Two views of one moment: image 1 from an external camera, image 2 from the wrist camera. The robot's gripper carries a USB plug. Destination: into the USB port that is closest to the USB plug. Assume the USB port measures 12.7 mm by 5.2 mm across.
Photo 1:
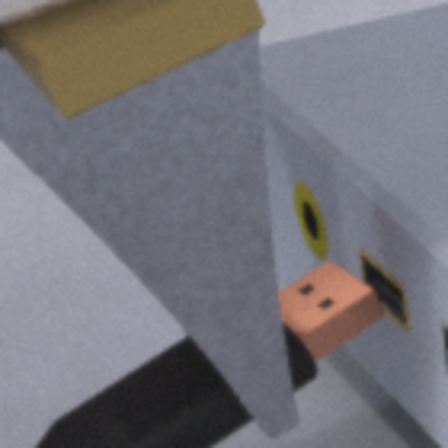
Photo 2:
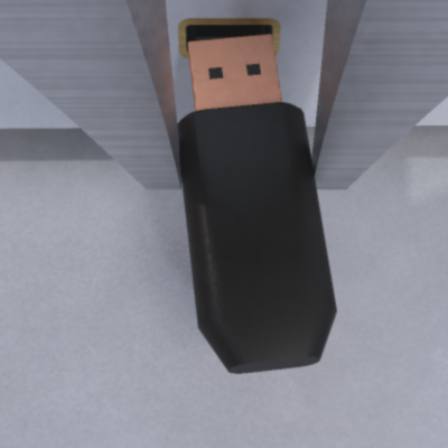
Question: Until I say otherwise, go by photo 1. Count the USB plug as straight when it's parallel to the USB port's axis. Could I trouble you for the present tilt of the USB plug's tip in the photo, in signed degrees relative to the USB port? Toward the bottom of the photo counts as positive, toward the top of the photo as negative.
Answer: -16°

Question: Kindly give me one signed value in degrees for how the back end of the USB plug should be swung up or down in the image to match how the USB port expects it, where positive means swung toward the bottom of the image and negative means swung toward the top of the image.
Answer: -16°

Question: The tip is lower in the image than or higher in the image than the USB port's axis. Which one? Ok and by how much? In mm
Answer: higher, 1.4 mm

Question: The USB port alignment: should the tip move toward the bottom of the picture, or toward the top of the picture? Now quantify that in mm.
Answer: down, 1.4 mm

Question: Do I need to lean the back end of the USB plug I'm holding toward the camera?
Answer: Yes.

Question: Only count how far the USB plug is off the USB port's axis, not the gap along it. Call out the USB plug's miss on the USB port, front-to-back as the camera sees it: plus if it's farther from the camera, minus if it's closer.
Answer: -0.8 mm
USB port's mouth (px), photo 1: (384, 289)
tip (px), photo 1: (358, 286)
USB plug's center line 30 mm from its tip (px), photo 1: (165, 413)
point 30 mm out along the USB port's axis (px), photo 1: (167, 355)
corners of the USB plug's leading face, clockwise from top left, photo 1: (329, 257), (375, 289), (387, 315), (341, 284)
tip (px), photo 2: (229, 46)
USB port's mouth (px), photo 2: (229, 39)
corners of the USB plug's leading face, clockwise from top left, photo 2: (187, 40), (272, 32), (270, 51), (188, 59)
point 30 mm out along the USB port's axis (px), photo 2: (234, 193)
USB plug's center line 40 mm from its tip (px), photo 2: (266, 310)
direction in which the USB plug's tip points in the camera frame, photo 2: [-0.12, -0.94, 0.32]
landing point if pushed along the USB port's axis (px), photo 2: (229, 30)
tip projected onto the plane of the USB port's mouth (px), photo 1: (383, 279)
